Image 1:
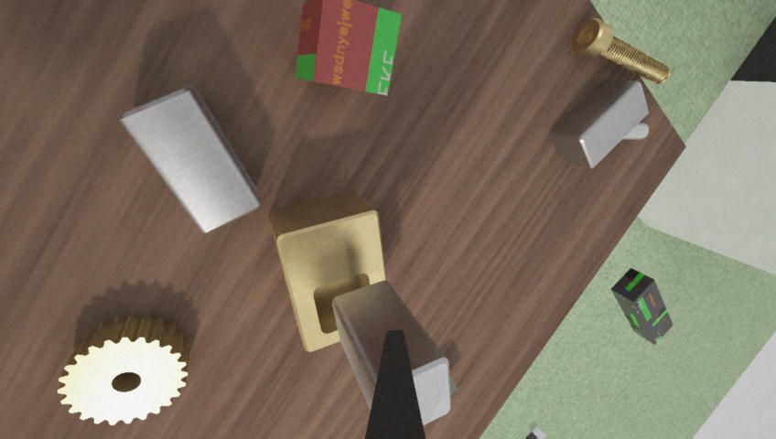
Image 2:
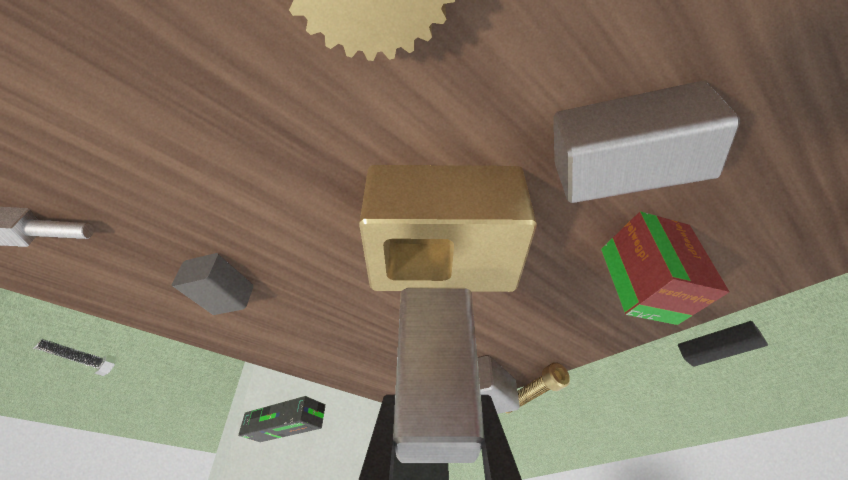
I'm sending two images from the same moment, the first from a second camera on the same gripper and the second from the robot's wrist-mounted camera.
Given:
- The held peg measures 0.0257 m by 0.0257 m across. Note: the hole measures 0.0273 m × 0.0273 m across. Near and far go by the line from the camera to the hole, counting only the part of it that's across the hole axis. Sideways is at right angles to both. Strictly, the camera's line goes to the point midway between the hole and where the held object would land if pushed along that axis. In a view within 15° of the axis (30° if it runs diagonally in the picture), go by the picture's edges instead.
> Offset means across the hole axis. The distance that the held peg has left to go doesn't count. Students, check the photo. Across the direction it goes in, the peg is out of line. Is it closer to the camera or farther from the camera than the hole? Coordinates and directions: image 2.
Farther
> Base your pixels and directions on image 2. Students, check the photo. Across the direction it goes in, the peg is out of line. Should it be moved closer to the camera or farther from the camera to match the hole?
Closer
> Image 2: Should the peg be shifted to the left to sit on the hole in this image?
Yes
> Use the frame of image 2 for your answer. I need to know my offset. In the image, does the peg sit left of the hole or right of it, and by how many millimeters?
Right of it, 6.6 mm
